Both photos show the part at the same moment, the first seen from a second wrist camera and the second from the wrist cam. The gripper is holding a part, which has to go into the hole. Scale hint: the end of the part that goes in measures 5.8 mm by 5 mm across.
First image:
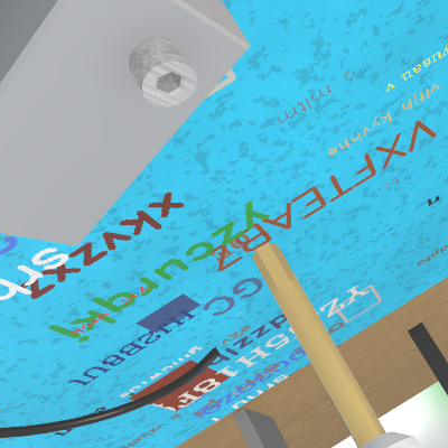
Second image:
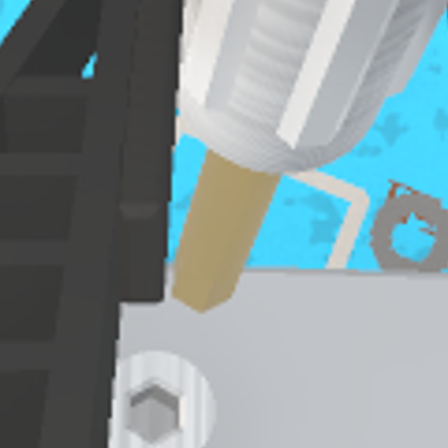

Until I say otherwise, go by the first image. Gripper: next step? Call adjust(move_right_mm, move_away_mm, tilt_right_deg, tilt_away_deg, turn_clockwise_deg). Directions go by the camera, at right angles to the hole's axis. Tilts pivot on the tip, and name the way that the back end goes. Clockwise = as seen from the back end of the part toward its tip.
adjust(0.0, 0.0, 0, 0, 0)
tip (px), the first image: [264, 250]
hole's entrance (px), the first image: [170, 84]
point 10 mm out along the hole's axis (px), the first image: [187, 115]
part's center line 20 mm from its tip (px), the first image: [309, 329]
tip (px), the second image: [201, 282]
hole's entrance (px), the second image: [155, 410]
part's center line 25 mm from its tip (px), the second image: [235, 188]
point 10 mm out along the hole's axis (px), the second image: [163, 388]
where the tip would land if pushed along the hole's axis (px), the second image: [155, 410]
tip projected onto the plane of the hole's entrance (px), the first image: [170, 84]
